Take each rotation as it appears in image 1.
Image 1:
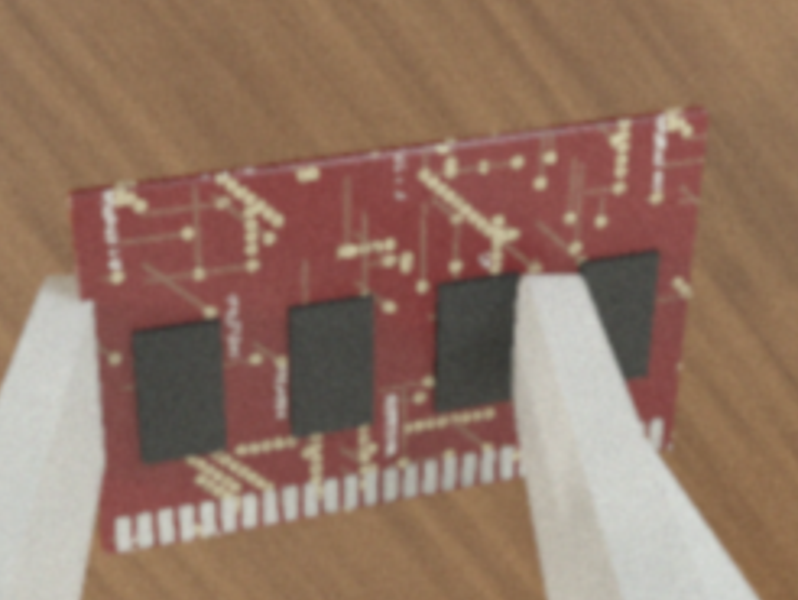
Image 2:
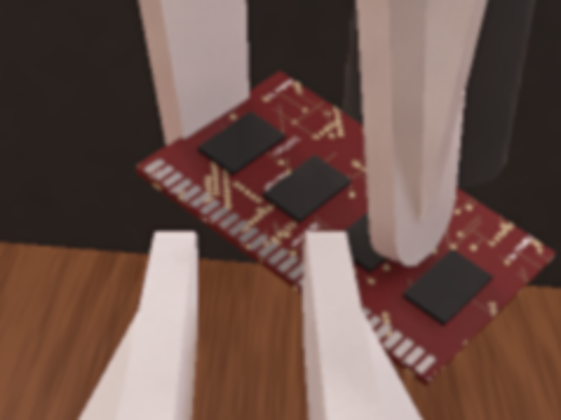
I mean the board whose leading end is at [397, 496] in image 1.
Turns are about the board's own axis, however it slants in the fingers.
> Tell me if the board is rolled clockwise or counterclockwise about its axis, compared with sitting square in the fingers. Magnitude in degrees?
17° counterclockwise
